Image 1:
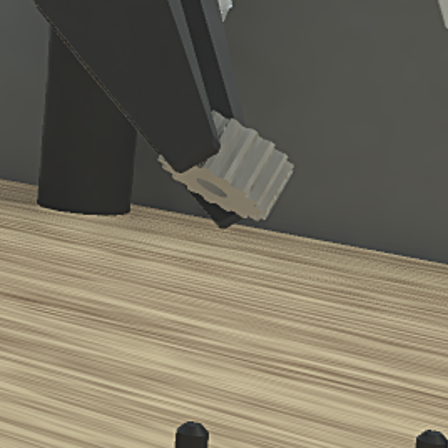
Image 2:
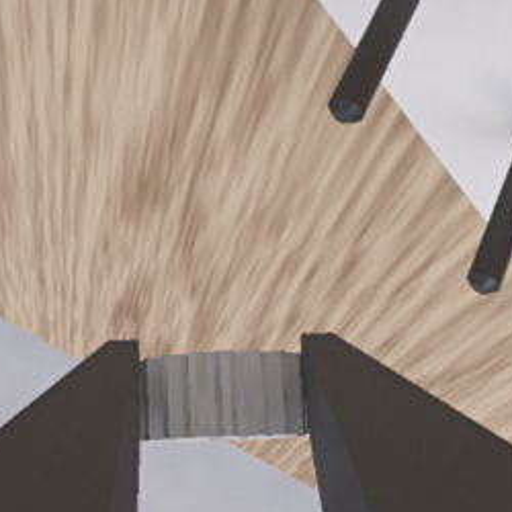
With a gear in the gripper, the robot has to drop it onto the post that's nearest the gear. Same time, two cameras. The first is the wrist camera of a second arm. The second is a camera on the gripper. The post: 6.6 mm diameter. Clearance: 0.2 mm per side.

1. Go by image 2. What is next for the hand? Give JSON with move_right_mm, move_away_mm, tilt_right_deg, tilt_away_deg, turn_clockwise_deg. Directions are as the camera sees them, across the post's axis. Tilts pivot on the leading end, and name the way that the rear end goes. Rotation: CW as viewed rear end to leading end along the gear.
{"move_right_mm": 0.2, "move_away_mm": 1.2, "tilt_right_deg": -30, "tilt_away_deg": -11, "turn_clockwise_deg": 0}
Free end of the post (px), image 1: [193, 424]
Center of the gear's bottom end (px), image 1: [211, 188]
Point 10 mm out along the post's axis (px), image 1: [198, 375]
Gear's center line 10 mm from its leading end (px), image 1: [236, 145]
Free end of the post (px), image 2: [342, 117]
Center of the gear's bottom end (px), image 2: [220, 358]
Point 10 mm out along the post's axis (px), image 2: [319, 163]
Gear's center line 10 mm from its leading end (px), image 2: [224, 430]
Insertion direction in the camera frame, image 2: [0.46, -0.77, 0.45]
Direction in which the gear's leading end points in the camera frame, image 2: [-0.03, -0.95, 0.31]
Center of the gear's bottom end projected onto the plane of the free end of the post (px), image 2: [342, 113]
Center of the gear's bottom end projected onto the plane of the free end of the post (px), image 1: [187, 422]
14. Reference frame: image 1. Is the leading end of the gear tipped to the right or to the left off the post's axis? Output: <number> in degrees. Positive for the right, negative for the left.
-24
